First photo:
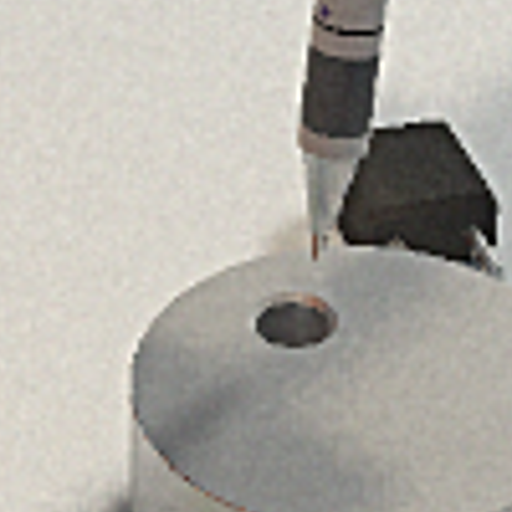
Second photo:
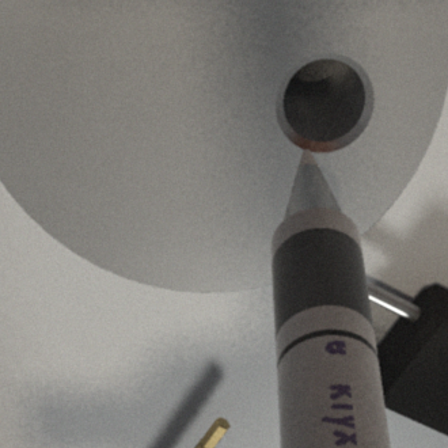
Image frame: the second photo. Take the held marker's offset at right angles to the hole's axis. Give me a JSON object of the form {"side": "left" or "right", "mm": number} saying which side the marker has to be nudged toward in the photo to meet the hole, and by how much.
{"side": "right", "mm": 5}
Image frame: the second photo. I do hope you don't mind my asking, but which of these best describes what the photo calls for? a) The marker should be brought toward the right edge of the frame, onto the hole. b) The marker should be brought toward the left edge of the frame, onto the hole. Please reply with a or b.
a
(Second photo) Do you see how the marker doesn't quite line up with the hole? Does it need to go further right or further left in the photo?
It needs to go further right.
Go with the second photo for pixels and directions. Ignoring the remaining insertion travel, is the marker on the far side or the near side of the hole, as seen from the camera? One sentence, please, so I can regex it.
It is on the far side.
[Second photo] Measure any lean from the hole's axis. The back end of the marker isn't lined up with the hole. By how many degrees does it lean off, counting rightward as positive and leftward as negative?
-2°
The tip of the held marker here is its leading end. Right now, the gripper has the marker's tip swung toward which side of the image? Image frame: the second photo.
Right
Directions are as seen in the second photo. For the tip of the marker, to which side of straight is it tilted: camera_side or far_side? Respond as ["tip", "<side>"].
["tip", "camera_side"]
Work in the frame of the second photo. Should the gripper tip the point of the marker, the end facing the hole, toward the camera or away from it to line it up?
Away from it
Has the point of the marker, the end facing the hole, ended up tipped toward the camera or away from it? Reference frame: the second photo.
Toward the camera
